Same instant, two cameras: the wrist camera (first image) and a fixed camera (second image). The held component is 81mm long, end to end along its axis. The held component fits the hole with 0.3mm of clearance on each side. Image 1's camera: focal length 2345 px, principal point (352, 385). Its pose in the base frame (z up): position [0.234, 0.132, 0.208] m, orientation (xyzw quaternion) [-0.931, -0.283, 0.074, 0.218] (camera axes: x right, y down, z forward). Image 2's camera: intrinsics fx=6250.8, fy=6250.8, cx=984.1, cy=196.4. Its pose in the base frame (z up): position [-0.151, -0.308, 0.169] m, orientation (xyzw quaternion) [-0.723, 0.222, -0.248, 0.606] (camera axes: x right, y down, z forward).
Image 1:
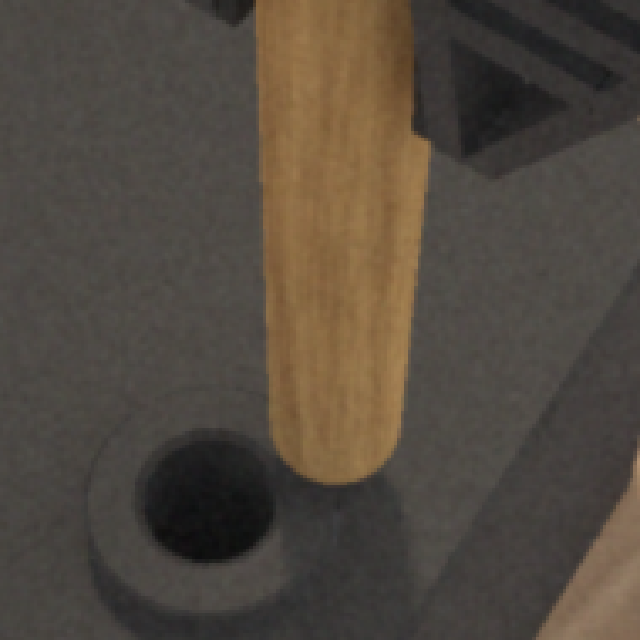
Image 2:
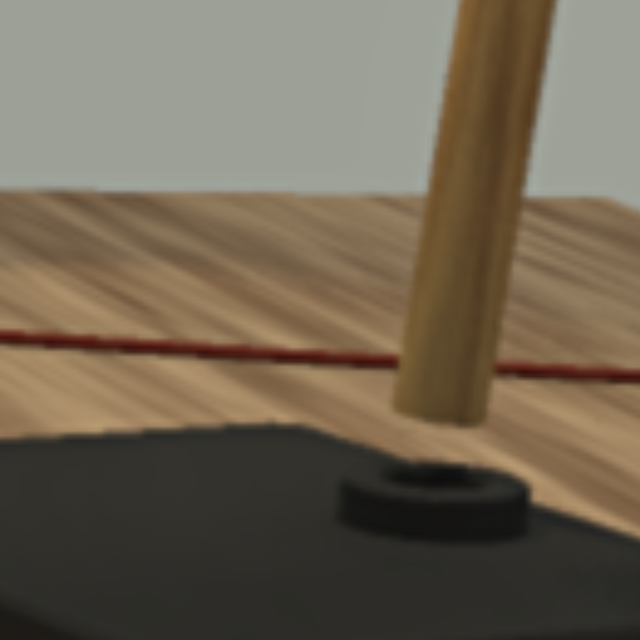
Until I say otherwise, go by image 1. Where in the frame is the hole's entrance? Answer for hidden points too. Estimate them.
(209, 497)
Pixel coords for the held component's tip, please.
(335, 422)
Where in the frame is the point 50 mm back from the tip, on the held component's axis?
(347, 77)
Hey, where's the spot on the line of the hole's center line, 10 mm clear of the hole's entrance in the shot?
(199, 438)
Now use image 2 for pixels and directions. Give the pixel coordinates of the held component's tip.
(438, 415)
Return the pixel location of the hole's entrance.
(435, 478)
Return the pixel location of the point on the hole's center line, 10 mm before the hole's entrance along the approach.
(443, 376)
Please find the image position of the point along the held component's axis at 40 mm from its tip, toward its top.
(505, 15)
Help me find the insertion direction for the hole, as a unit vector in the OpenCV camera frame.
[-0.09, 0.99, 0.14]
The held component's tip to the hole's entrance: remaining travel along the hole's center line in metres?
0.0042 m
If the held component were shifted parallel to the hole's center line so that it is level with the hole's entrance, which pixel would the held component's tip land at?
(434, 458)
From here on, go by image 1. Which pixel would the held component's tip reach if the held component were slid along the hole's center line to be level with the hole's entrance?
(336, 447)
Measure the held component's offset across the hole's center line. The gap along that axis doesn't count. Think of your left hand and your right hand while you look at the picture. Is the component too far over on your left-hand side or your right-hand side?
It's too far over on the right-hand side.
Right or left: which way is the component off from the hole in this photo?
It's off to the right.
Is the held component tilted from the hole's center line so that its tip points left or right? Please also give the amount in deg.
Left, 1 deg
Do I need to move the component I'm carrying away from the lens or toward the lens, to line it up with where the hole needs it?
I need to move it toward the lens.
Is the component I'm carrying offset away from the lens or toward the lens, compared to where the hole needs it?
It's offset away from the lens.
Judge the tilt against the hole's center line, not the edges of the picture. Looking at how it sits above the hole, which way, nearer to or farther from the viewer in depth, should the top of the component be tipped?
Away from the viewer
